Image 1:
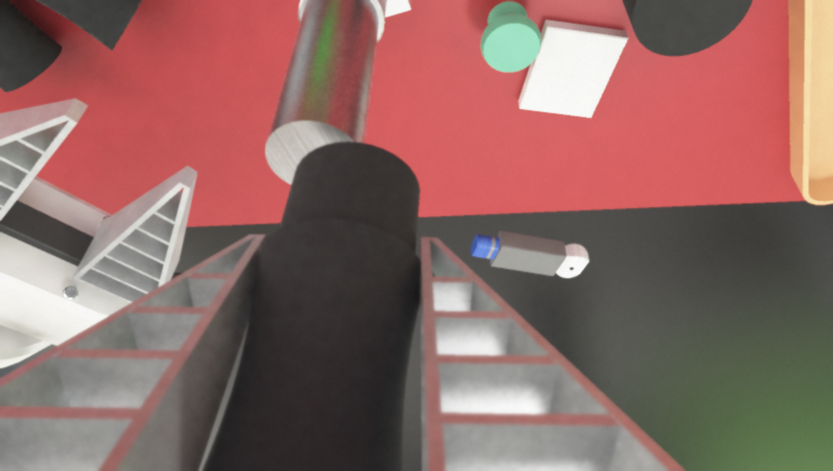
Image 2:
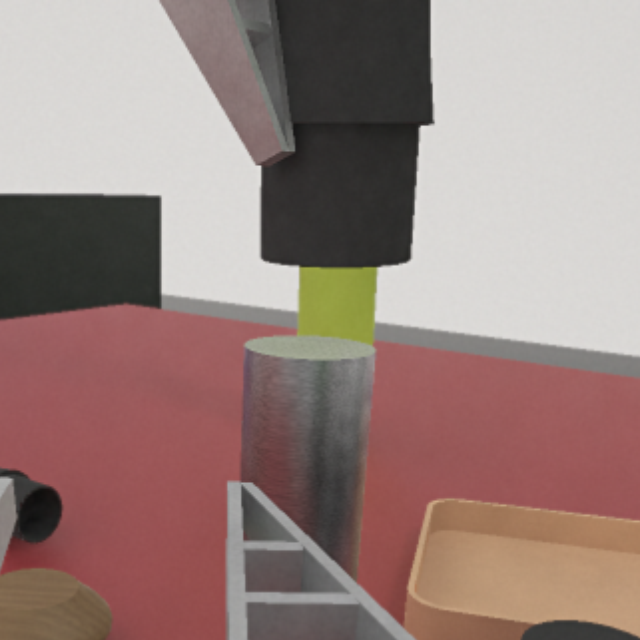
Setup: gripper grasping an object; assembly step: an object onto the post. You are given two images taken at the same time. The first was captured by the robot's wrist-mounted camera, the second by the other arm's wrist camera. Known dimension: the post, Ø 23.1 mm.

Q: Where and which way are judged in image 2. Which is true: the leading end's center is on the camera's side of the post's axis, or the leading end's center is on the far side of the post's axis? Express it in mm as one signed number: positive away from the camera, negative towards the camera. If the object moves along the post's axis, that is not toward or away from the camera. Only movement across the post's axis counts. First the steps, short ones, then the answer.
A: Image 2: leading end at (334, 259), post at (309, 346)
Image 1: leading end at (357, 188), post at (314, 158)
Let g be the gap along the axis, d the offset away from image 2's camera, and s the offset to the right in image 2
s ≈ 3.5 mm
In image 2 it looks 16.1 mm out along the axis: 0.98 g + 0.18 d = 16.1
In image 1 it looks 4.4 mm out along the axis: 0.7 g - 0.57 d + 0.43 s = 4.4
Solving: g = 14.2 mm, d = 12.3 mm
=> +12.3
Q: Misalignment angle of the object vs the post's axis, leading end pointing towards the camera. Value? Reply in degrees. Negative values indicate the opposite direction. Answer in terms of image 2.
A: -2
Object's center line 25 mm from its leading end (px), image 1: (340, 282)
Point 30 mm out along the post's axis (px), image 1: (294, 258)
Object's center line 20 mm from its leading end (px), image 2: (339, 142)
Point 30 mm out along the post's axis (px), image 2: (320, 165)
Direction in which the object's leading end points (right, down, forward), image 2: [0.00, 0.94, 0.35]
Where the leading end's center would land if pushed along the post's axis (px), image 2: (329, 336)
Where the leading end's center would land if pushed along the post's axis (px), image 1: (362, 144)
